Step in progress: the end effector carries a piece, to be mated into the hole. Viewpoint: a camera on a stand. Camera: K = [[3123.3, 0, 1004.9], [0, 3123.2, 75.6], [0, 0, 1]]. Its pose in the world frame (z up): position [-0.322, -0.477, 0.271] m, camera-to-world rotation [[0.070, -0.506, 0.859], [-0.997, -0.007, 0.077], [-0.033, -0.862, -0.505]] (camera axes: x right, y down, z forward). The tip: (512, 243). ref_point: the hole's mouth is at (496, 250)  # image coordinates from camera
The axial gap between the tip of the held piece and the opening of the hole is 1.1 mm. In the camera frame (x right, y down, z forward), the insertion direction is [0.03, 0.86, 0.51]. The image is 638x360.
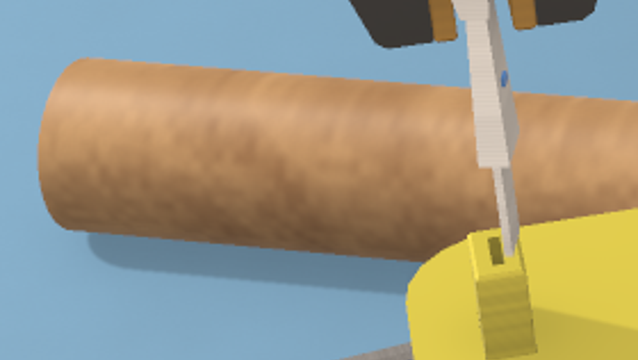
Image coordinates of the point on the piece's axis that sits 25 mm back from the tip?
(481, 24)

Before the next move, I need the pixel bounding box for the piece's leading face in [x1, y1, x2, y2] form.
[504, 230, 520, 257]

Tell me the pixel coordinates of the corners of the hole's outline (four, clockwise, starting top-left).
(487, 238), (499, 236), (504, 263), (492, 265)

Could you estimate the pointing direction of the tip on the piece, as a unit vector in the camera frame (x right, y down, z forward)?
[0.04, 0.86, 0.50]

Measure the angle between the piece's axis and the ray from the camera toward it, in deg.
57°

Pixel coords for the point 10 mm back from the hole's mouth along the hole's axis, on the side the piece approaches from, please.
(484, 165)

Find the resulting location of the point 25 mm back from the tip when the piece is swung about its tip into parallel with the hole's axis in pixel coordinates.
(483, 25)

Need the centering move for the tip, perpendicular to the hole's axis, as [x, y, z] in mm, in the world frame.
[0.4, 1.9, 0.0]

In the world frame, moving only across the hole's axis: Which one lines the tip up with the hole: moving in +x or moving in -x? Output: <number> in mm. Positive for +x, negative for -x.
0.4

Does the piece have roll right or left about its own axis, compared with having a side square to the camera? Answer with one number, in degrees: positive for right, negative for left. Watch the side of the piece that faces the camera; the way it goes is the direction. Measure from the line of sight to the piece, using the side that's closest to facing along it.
-13

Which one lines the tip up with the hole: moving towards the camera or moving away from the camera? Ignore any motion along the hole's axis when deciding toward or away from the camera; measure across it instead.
away

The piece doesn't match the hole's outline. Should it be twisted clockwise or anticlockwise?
anticlockwise

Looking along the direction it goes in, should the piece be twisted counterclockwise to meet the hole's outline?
Yes.

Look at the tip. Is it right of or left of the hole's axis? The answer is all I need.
right

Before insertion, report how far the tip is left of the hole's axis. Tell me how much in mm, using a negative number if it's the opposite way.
-1.7

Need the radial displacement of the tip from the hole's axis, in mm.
1.9 mm
